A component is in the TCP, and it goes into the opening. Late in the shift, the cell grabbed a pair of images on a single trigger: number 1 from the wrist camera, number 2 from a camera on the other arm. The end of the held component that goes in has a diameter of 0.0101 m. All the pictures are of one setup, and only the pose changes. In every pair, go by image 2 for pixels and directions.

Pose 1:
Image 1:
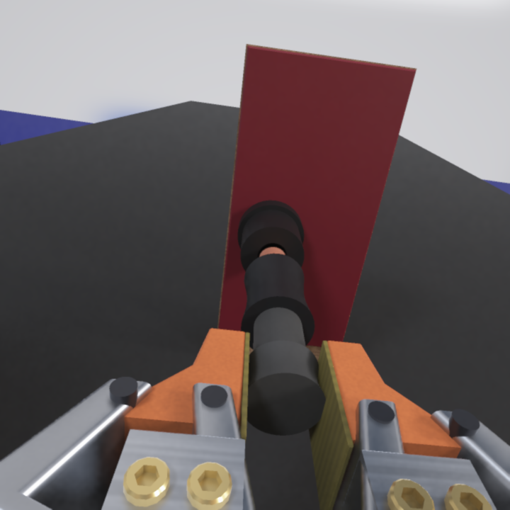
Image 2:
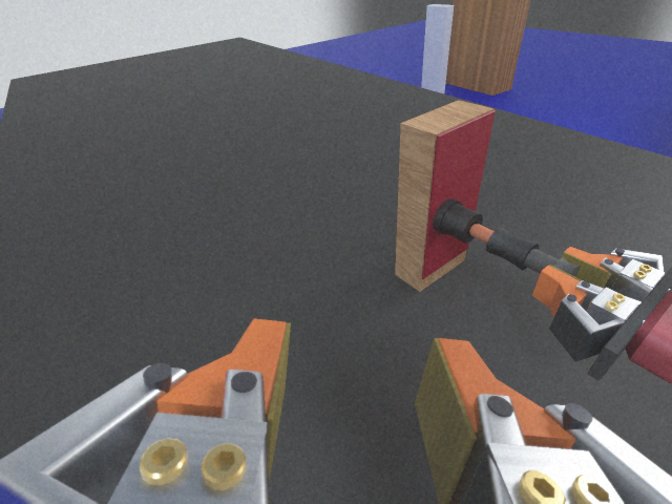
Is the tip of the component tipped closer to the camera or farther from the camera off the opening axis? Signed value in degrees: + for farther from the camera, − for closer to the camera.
0
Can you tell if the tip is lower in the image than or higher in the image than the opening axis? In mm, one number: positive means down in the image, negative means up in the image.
0
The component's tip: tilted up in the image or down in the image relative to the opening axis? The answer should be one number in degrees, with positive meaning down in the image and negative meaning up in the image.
0

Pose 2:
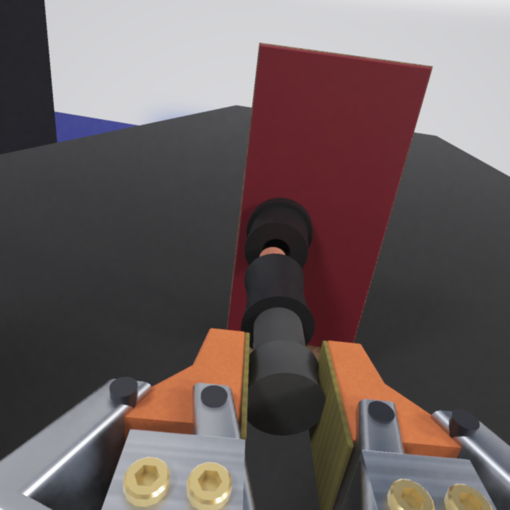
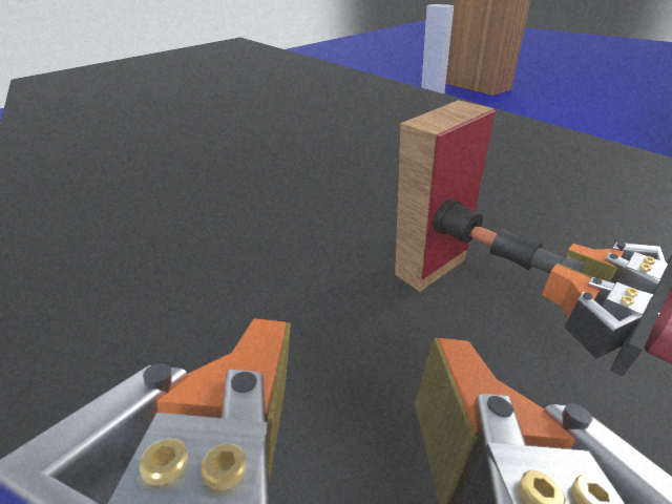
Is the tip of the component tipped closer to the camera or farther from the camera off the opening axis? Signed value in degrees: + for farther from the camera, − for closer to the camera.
-5
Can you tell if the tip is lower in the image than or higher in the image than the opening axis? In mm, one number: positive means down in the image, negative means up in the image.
2
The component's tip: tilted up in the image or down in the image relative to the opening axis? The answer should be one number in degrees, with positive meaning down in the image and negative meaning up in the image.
4

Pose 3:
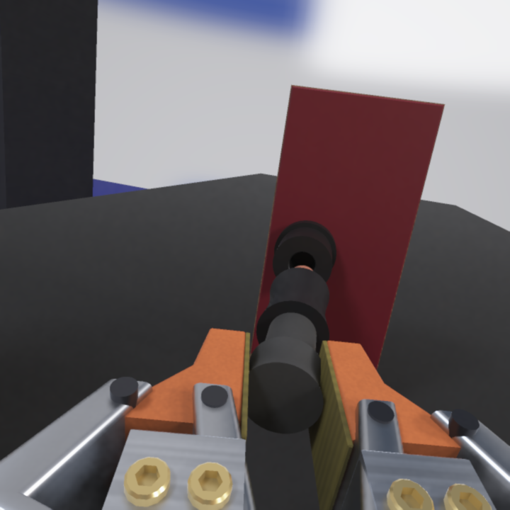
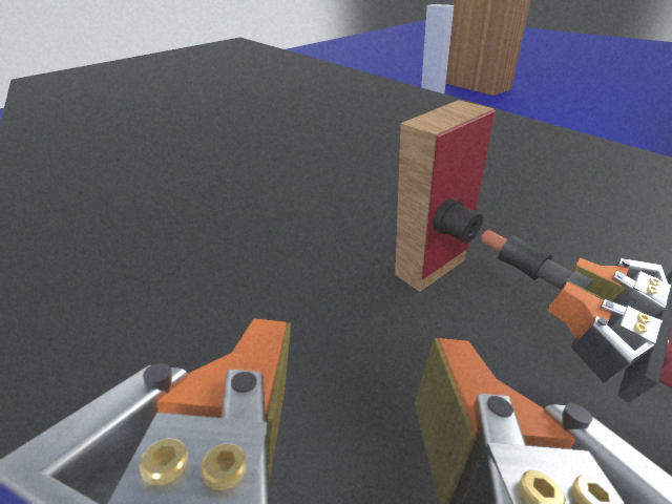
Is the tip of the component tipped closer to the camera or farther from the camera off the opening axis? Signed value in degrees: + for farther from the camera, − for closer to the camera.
-3
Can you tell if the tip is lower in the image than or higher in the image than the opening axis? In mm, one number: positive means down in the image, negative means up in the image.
0
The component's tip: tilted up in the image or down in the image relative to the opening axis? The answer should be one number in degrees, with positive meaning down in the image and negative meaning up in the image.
-2

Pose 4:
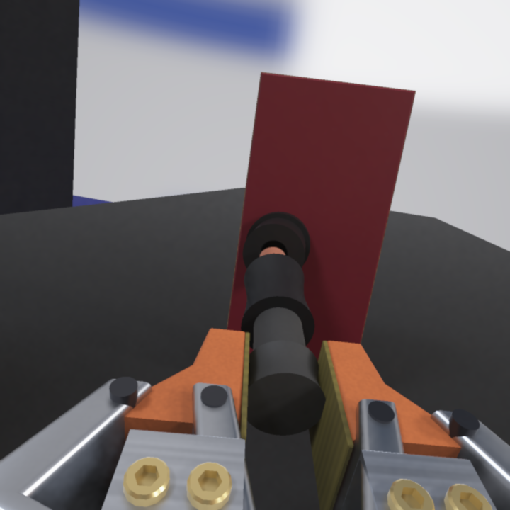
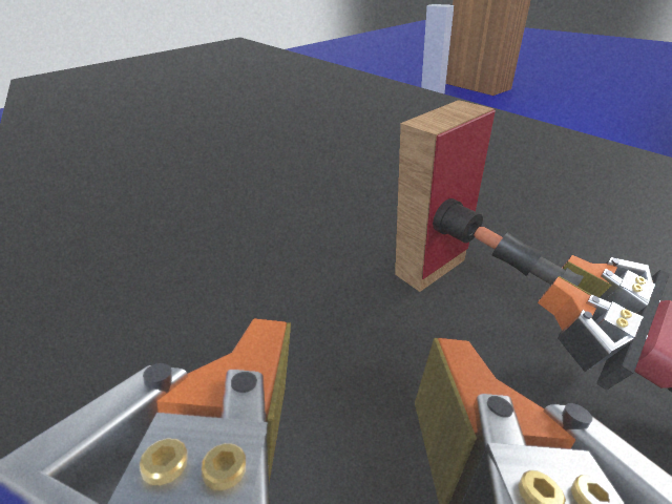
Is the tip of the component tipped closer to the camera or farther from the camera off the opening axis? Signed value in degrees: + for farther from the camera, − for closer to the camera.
-15
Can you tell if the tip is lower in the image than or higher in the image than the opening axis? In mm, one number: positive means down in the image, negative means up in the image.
0
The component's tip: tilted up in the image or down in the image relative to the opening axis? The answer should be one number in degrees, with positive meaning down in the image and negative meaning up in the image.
-3

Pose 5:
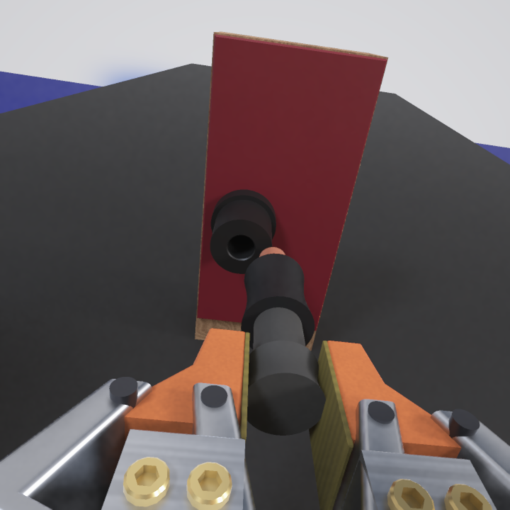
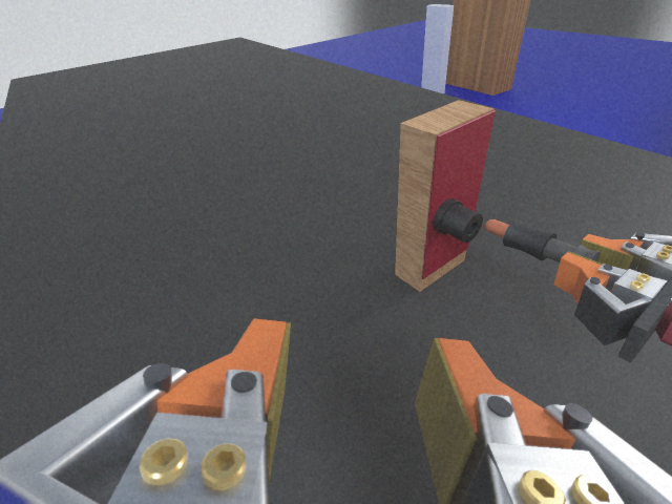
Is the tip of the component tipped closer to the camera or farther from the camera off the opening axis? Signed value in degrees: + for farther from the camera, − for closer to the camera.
3
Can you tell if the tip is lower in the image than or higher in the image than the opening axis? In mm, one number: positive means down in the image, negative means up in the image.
-8
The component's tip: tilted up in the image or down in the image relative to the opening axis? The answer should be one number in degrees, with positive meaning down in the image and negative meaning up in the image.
4

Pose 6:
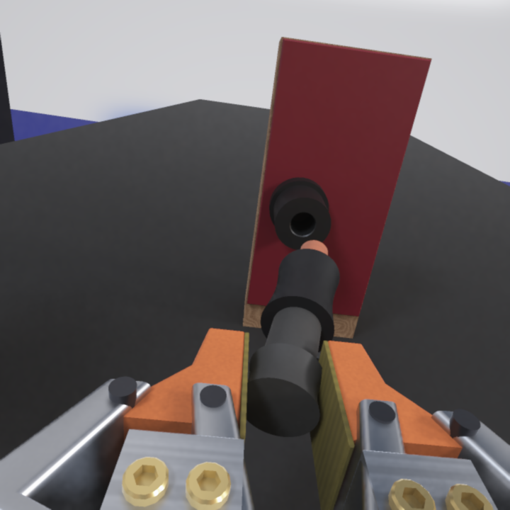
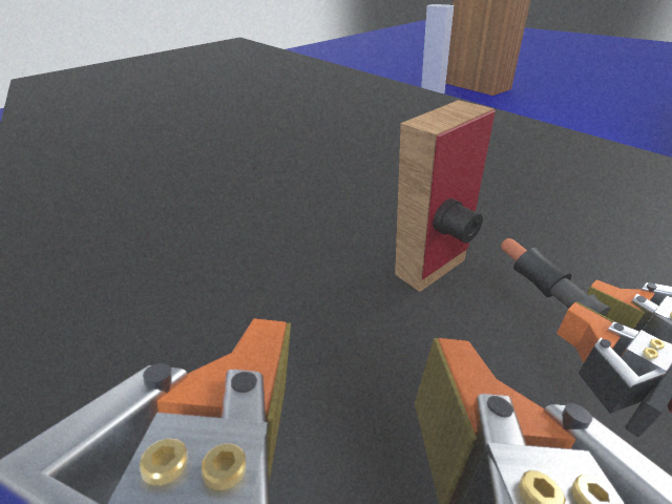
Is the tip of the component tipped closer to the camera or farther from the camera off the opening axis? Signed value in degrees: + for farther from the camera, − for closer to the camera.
6
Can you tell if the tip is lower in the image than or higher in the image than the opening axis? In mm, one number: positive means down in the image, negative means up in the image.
-1
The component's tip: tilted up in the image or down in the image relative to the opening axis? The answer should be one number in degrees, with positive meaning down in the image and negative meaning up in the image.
-12
